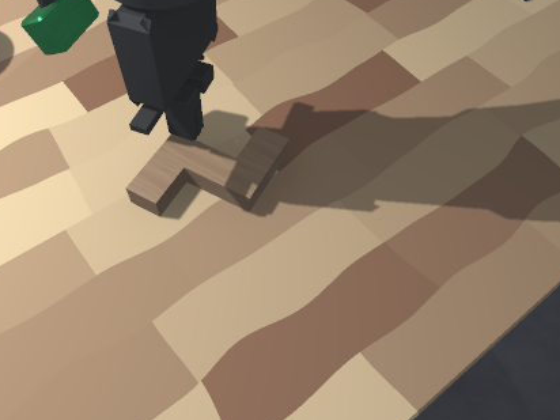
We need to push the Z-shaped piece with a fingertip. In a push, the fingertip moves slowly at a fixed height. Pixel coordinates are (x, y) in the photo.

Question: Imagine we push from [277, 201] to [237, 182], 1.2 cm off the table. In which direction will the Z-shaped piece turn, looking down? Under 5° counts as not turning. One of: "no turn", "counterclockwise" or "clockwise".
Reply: no turn
